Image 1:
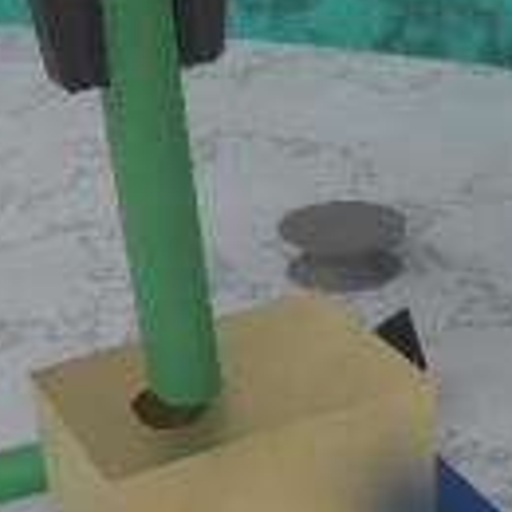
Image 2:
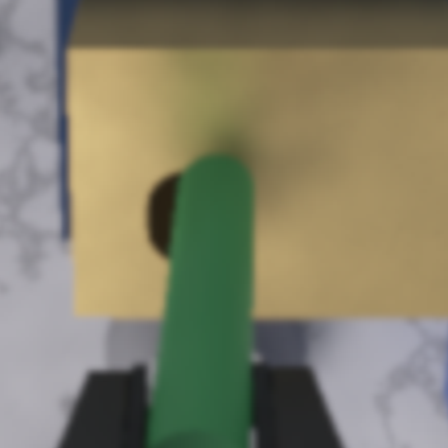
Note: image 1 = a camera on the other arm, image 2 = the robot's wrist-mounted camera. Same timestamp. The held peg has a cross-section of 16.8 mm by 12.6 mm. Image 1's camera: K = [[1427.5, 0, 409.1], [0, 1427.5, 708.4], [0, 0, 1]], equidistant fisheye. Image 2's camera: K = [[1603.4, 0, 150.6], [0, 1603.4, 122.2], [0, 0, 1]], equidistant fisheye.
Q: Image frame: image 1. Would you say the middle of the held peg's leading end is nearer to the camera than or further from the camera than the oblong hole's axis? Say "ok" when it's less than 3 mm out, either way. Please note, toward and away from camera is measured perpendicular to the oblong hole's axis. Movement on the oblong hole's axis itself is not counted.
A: further
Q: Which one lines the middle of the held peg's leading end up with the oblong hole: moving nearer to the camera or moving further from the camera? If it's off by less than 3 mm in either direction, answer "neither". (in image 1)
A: nearer
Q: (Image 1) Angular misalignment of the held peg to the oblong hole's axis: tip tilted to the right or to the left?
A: right
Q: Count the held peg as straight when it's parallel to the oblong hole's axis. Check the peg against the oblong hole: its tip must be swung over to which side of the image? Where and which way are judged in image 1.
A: Left
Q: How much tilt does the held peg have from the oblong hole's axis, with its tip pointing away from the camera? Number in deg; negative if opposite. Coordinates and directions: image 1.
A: 1
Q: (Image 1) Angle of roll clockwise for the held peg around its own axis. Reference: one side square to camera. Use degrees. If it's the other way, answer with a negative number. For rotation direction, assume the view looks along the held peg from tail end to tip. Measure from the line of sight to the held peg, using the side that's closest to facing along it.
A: -20
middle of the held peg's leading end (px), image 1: (185, 384)
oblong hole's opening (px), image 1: (168, 406)
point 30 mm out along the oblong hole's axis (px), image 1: (151, 262)
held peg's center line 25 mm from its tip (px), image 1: (167, 267)
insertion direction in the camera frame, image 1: [0.01, 0.74, 0.68]
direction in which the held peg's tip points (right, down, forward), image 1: [0.05, 0.72, 0.69]
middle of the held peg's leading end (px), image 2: (216, 200)
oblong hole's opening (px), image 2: (186, 218)
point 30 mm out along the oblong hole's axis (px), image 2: (184, 299)
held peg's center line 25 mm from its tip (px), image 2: (212, 266)
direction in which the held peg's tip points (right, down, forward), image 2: [0.06, -0.35, 0.93]
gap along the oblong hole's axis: 1.4 mm
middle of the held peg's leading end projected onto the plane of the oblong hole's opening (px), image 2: (216, 197)
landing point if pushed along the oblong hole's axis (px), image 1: (186, 390)
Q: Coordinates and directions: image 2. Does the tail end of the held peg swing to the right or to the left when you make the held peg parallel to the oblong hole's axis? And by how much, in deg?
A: 2 deg right
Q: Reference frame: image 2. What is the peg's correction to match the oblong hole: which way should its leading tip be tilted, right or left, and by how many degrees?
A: Left, 2 degrees
